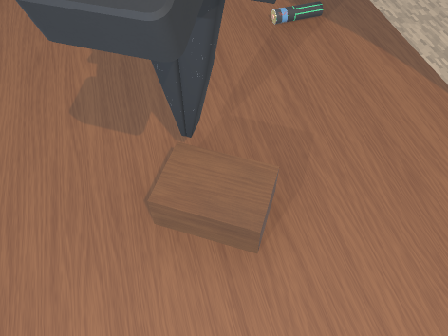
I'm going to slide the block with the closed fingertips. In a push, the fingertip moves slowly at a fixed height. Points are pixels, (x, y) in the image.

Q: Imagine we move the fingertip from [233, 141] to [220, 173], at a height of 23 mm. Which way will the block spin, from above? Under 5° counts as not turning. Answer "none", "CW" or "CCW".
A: none
